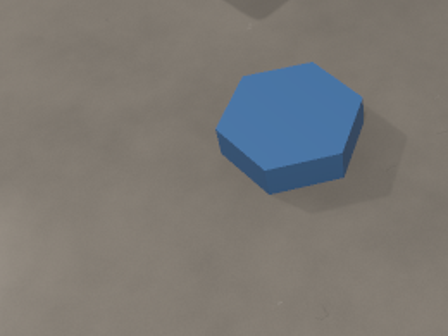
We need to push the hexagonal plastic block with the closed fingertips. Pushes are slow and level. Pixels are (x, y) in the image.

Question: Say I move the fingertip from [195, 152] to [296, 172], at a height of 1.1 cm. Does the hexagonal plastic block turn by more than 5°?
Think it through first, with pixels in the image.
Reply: In the image, it goes mostly right.
The center of mass is at [291, 125].
The push's line passes below the center of mass.
Pushing right, below the center of mass, turns it counterclockwise.
Answer: Yes.
